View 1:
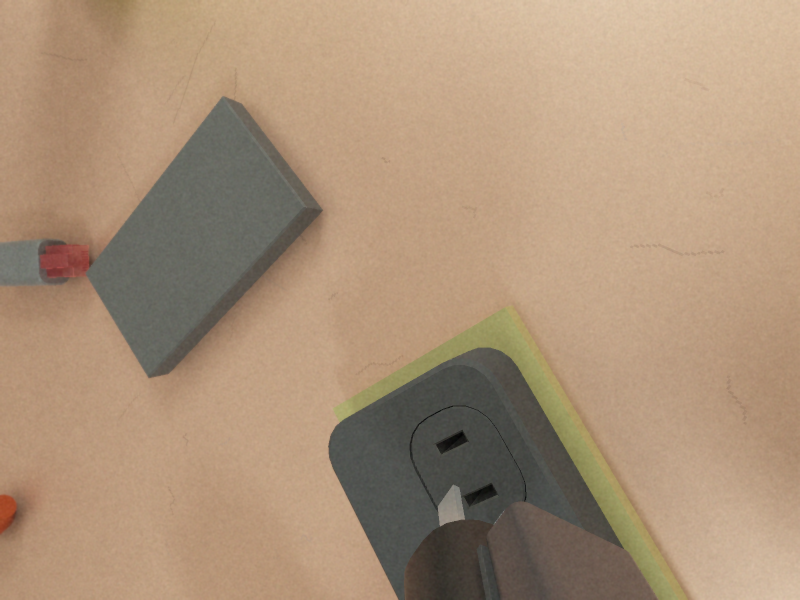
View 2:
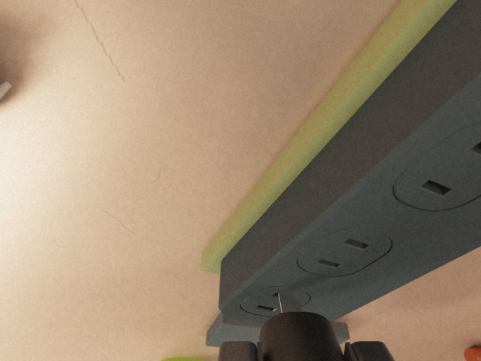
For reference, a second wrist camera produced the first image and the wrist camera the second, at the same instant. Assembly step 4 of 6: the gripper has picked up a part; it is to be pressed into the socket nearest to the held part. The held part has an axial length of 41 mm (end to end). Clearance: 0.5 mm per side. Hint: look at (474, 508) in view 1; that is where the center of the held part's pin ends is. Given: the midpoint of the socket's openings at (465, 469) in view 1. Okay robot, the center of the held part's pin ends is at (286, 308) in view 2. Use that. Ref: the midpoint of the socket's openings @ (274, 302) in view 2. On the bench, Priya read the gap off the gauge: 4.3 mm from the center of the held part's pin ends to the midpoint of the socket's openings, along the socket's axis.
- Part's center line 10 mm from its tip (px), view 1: (481, 543)
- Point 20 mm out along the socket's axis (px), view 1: (433, 504)
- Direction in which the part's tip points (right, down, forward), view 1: [0.00, -0.32, 0.95]
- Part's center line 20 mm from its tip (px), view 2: (296, 354)
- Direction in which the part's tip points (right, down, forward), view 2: [0.00, -0.32, 0.95]
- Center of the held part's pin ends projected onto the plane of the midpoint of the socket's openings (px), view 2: (285, 296)
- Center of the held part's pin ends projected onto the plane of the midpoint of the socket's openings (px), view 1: (479, 500)
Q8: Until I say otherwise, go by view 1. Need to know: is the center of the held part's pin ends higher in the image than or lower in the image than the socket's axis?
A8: Lower
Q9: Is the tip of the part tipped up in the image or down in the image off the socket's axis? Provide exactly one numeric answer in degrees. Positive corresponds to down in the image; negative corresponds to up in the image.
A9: -16
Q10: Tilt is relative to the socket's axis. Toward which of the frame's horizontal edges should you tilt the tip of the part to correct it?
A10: Toward the bottom edge
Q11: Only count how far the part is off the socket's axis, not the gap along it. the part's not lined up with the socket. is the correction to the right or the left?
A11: to the left
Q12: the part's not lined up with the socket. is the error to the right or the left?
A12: to the right
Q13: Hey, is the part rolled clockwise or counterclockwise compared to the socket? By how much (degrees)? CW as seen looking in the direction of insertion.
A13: Counterclockwise, 26°
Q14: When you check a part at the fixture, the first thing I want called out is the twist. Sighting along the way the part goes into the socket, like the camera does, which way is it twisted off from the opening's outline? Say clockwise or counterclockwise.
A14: counterclockwise
